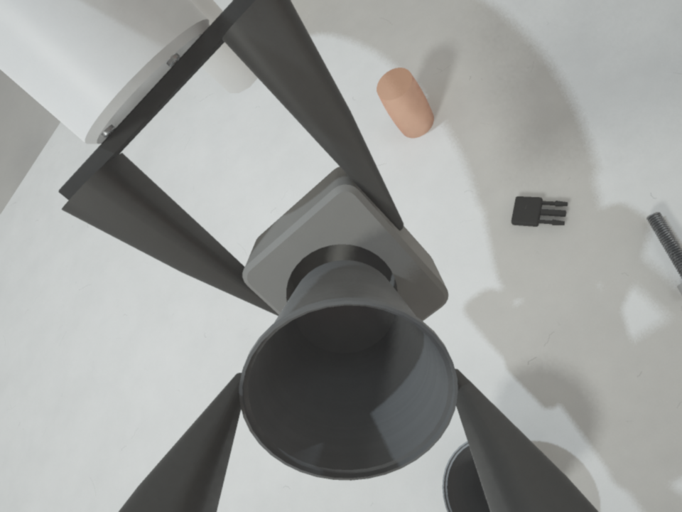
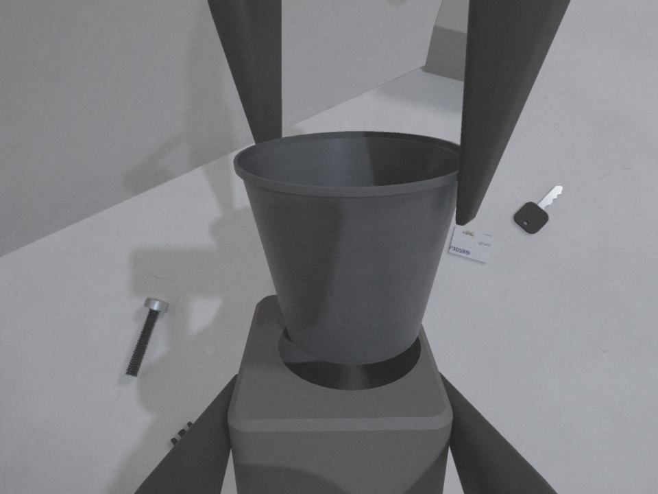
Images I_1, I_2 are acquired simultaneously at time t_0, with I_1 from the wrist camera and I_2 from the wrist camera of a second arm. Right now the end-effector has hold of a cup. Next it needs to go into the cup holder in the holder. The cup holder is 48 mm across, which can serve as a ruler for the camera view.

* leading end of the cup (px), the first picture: (344, 308)
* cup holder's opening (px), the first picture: (341, 296)
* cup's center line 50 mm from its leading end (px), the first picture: (348, 382)
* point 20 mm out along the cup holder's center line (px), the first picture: (342, 320)
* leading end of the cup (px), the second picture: (352, 322)
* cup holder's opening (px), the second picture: (349, 341)
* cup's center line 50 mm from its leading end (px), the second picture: (352, 179)
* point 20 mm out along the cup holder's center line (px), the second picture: (349, 289)
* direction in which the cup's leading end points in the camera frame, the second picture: [0.02, 0.91, 0.42]
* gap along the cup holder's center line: 5.7 mm
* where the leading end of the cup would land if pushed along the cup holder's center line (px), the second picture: (352, 336)
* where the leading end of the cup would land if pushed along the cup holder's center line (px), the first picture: (344, 302)
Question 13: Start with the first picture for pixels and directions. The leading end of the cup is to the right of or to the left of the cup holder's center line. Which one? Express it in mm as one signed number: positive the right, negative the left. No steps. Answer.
0.9
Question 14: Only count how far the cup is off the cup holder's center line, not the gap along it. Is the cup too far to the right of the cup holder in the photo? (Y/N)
Y
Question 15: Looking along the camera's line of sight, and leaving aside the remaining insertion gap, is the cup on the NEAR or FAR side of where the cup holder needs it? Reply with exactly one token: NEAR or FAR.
FAR
